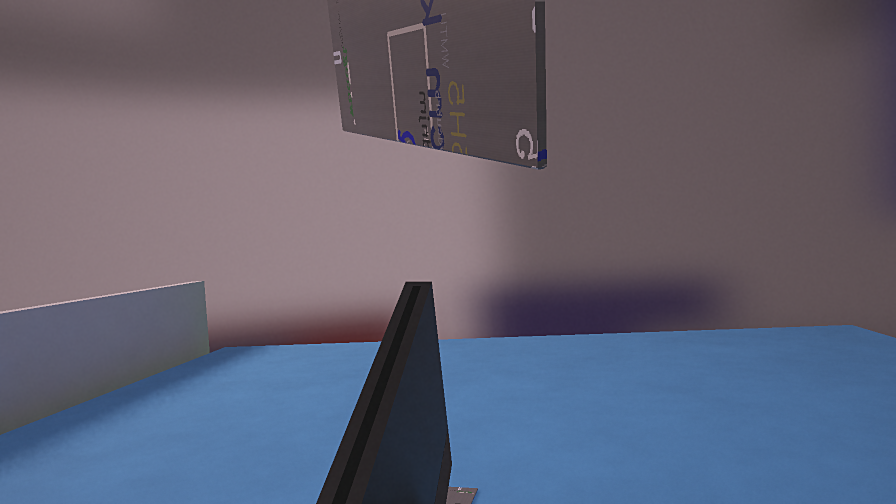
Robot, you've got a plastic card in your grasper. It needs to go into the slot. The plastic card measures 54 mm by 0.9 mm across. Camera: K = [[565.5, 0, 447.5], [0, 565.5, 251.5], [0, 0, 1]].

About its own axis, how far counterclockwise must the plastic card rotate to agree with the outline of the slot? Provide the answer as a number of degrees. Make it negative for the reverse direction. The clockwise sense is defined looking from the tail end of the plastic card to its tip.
-35

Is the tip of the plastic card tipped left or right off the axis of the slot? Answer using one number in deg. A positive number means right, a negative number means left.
-2

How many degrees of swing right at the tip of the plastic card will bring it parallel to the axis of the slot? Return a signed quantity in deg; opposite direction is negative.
2

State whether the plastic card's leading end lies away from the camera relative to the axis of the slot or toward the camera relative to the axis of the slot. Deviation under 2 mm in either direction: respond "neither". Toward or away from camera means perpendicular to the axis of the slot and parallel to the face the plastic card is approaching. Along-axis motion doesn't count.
neither

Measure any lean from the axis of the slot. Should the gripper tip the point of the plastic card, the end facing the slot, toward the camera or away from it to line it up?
Away from it

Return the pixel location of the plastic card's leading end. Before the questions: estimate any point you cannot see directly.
(410, 143)

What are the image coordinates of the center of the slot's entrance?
(383, 378)

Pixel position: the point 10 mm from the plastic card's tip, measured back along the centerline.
(403, 56)

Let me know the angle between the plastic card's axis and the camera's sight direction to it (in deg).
84

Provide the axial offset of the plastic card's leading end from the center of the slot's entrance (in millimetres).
32.8

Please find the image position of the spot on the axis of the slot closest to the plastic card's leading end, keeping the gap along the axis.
(346, 153)

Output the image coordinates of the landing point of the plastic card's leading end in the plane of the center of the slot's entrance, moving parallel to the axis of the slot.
(436, 365)
